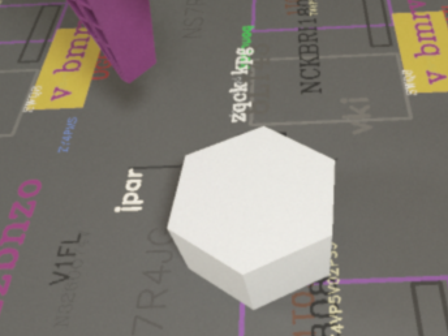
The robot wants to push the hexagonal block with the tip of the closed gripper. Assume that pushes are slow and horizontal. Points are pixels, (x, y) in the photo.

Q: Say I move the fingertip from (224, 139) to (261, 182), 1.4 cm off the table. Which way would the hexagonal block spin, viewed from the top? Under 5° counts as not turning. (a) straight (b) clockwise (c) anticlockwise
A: b
